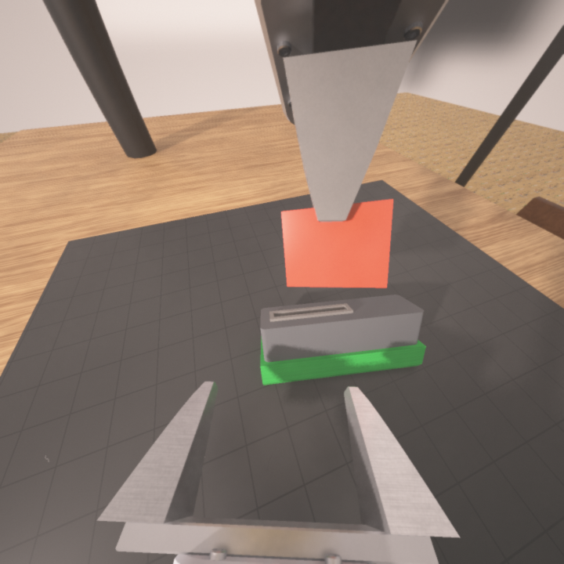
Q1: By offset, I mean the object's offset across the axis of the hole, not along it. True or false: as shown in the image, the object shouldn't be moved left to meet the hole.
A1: False
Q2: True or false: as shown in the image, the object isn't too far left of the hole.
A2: True
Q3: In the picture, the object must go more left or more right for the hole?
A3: More left
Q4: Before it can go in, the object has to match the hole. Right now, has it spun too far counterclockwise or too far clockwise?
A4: clockwise
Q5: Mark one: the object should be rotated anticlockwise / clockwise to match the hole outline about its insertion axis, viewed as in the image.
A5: anticlockwise
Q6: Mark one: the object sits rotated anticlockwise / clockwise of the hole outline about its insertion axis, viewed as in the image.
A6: clockwise
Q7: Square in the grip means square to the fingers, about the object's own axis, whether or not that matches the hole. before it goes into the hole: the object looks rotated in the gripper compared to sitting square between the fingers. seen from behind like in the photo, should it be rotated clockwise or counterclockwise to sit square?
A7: counterclockwise
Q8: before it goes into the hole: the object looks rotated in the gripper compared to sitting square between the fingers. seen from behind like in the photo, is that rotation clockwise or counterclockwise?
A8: clockwise
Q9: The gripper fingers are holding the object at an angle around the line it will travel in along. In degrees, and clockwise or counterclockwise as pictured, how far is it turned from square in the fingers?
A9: 9 degrees, clockwise
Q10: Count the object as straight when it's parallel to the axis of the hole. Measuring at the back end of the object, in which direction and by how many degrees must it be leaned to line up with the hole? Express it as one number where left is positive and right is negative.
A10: -2°
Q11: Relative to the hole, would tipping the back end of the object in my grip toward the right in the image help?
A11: Yes
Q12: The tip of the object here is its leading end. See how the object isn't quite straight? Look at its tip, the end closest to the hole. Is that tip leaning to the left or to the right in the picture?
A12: Right
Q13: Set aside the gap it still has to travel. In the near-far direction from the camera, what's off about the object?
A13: It's too near the camera.
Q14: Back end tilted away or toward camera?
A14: away
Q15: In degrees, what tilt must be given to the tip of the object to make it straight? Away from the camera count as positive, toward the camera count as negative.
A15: +4°
